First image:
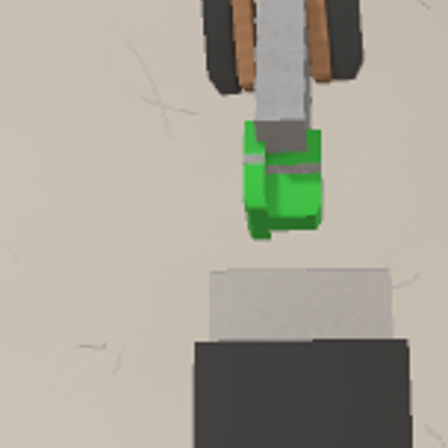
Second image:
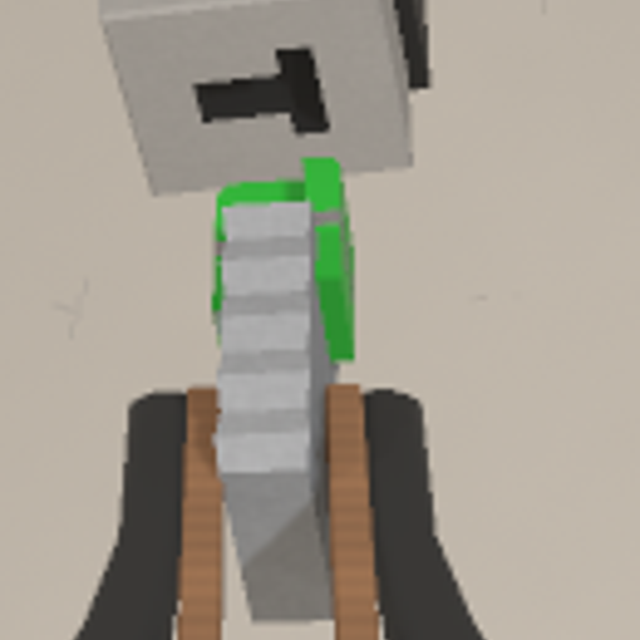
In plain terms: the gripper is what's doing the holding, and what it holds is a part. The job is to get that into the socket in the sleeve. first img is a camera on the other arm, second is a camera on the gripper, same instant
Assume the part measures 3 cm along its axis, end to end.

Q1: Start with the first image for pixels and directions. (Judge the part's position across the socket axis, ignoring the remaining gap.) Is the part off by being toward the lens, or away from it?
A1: Toward the lens, 0.9 mm.
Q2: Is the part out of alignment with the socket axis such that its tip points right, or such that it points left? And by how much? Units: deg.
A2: Left, 1 degree
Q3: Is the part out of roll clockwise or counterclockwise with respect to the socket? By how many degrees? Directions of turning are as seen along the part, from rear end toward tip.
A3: Clockwise, 3 degrees
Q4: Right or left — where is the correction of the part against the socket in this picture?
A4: Right
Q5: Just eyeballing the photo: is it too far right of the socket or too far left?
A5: It's too far left.
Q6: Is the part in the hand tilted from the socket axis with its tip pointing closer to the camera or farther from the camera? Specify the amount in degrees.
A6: 0 degrees
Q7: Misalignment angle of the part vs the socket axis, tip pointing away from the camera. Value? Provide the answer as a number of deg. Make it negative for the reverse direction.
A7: 0
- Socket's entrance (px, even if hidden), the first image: [300, 308]
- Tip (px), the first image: [283, 223]
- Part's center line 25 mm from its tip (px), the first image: [284, 46]
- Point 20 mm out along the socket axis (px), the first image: [298, 160]
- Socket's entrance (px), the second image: [259, 96]
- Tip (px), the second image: [283, 196]
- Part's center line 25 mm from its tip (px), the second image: [279, 487]
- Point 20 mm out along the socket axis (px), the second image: [259, 309]
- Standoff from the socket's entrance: 10.8 mm
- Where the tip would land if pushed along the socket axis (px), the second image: [282, 85]
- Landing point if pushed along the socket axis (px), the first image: [284, 305]
